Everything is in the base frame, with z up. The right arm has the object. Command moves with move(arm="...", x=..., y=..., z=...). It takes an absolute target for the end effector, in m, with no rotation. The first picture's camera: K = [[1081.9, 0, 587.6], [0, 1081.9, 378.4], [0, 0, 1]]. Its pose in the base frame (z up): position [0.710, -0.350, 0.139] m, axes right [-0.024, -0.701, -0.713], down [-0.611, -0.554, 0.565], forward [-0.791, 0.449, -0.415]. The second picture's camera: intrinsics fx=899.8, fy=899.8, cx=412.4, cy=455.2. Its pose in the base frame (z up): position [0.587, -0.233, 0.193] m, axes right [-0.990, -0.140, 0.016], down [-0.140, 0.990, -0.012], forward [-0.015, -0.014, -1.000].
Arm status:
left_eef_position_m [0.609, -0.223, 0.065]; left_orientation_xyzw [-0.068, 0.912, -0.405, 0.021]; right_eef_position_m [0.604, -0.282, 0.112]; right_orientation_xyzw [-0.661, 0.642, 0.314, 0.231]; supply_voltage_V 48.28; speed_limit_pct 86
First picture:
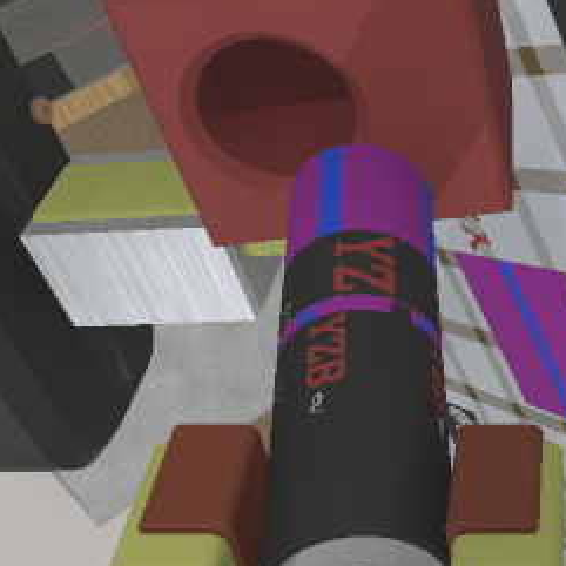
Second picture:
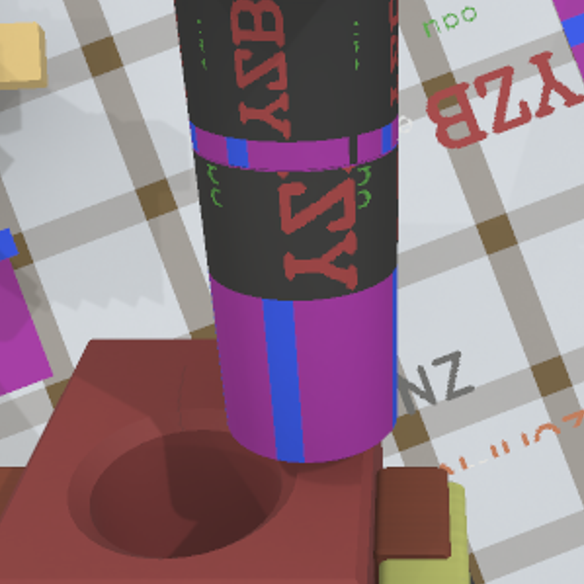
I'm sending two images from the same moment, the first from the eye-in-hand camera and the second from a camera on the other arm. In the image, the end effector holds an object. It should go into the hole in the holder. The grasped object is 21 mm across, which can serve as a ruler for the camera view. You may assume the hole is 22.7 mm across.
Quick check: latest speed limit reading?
86%
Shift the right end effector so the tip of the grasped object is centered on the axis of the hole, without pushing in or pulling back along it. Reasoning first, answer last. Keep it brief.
Now at [0.604, -0.282, 0.112]
Move by [0.014, 0.008, 0.006]
x: 0.604 + 0.014 = 0.618
y: -0.282 + 0.008 = -0.274
z: 0.112 + 0.006 = 0.118
So: move(arm="right", x=0.618, y=-0.274, z=0.118)
